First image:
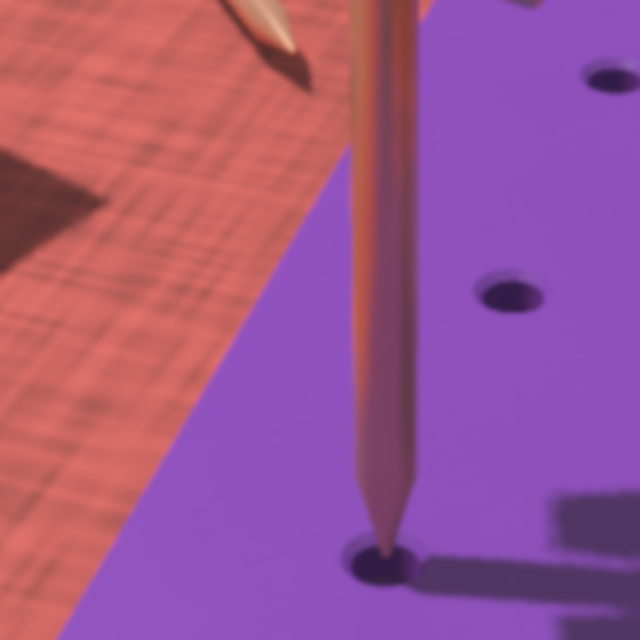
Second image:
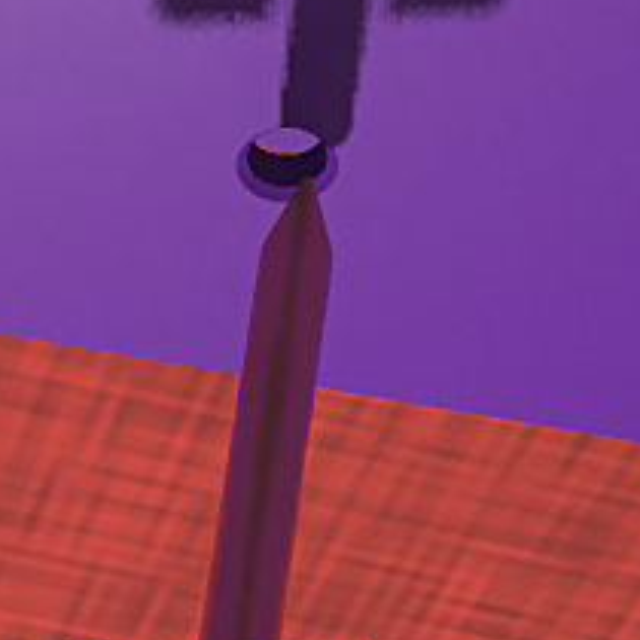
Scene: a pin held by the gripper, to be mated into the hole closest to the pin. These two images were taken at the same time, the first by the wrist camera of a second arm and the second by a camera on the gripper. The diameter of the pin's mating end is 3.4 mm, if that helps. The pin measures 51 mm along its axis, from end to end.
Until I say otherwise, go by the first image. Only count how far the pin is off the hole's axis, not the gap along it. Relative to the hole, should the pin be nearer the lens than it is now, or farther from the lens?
Farther
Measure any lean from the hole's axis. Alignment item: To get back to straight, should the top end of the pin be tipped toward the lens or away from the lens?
The top end should be tipped 7° toward the lens.
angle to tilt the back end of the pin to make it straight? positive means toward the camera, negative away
+7°
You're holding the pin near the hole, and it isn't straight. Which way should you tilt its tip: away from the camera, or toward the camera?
away
